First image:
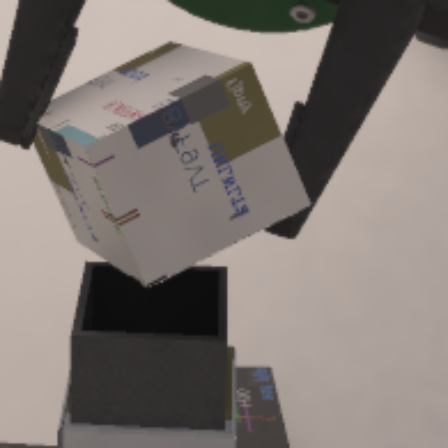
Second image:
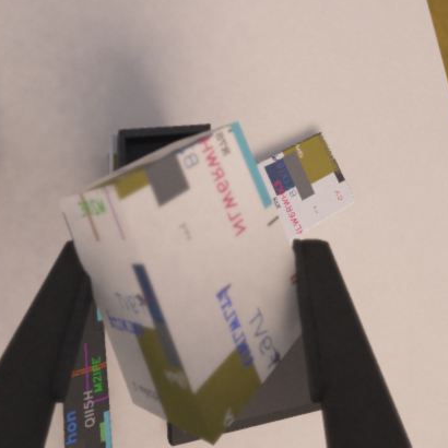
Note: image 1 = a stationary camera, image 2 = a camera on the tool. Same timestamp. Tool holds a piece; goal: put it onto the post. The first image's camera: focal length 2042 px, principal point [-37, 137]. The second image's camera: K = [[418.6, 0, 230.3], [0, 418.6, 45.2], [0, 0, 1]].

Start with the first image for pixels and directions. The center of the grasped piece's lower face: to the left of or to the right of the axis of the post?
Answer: Right

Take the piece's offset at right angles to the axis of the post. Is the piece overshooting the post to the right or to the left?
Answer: right

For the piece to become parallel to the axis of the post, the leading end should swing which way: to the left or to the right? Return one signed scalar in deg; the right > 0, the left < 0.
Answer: -24

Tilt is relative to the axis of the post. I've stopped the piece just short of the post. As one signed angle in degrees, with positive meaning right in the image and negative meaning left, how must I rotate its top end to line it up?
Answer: 24°

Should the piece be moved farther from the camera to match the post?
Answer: No

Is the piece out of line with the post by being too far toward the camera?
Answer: No

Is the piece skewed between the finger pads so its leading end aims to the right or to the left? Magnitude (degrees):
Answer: 39 deg right

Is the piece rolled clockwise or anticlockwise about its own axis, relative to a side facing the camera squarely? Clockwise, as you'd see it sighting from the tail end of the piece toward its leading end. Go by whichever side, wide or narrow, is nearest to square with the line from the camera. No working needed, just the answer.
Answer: Anticlockwise

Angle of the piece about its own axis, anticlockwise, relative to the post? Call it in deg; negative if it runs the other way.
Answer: 21

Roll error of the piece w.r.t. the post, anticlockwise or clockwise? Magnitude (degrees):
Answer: 21 deg anticlockwise

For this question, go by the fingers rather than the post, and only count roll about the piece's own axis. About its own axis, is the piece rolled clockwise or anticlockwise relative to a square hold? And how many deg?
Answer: 30 deg anticlockwise

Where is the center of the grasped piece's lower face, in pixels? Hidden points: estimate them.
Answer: [188, 225]

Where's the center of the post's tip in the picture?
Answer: [152, 299]

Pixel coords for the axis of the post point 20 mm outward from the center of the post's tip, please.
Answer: [155, 192]

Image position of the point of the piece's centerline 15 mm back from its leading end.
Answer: [157, 152]

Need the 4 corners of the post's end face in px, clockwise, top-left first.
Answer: [85, 261], [227, 266], [227, 341], [70, 335]

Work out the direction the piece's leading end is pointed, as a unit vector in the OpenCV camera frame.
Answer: [0.41, 0.89, 0.21]

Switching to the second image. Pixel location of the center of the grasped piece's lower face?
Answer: [155, 255]

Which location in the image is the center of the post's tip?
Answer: [170, 195]

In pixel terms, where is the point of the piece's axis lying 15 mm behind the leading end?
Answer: [190, 255]

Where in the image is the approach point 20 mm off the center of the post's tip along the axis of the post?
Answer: [182, 192]

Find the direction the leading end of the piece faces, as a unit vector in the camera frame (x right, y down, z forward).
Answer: [-0.63, 0.35, 0.69]

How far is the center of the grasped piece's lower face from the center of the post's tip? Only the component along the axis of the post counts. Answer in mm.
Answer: 10 mm

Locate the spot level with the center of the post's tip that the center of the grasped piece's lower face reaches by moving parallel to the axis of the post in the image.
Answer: [151, 252]

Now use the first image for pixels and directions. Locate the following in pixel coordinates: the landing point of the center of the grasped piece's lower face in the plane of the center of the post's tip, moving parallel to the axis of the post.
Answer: [187, 275]

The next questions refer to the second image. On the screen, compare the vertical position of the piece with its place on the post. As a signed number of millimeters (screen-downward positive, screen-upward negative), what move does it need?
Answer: -14 mm

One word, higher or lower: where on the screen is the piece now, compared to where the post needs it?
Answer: lower

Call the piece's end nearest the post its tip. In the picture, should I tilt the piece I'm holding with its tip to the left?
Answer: No
